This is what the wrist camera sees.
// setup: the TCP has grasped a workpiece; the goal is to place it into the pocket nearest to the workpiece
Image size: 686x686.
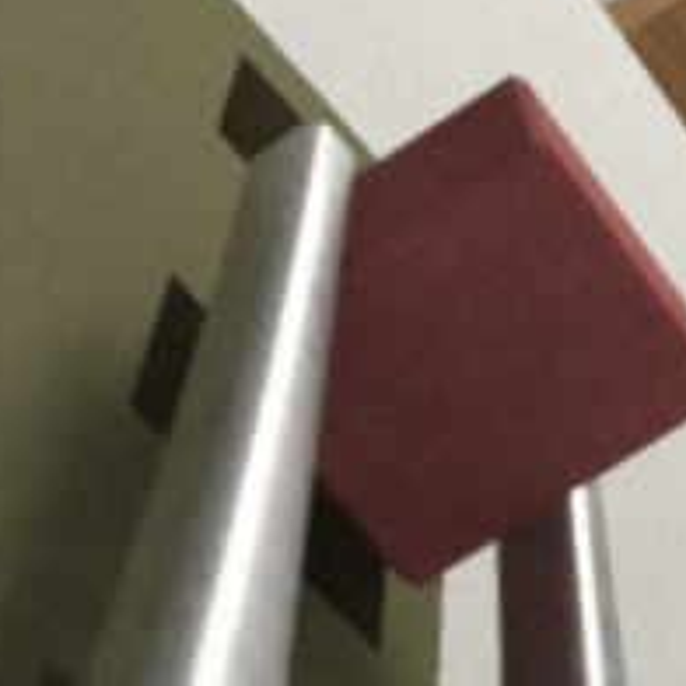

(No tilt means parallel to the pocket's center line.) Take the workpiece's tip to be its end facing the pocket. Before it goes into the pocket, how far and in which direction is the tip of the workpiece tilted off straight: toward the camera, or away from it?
10° toward the camera
